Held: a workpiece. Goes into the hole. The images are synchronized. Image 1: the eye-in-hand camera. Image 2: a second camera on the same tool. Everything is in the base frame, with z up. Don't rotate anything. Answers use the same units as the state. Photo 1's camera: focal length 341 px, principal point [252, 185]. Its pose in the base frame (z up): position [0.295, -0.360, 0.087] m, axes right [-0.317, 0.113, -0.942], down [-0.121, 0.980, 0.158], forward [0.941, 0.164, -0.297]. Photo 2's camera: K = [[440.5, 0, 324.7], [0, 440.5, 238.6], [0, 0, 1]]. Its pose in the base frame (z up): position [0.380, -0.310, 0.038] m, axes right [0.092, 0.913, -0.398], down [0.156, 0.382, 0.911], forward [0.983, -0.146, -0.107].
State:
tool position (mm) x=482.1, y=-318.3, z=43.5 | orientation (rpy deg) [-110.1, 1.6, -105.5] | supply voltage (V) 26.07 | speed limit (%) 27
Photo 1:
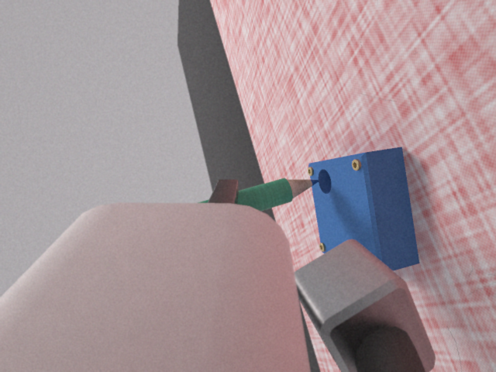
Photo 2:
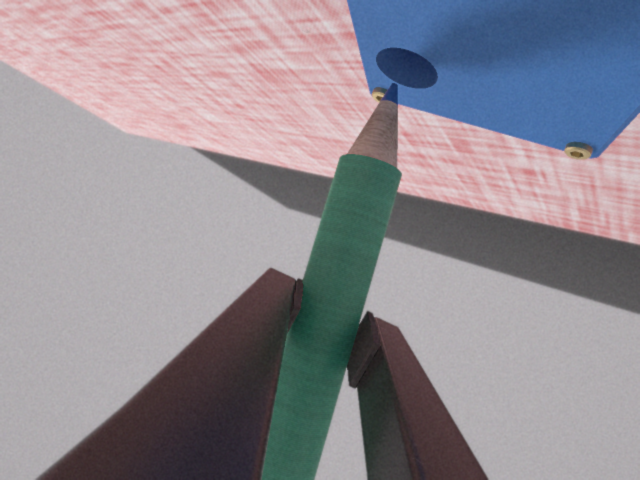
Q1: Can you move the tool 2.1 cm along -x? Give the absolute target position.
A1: x=461.1, y=-318.3, z=43.5
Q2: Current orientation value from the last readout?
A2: [-110.1, 1.6, -105.5]
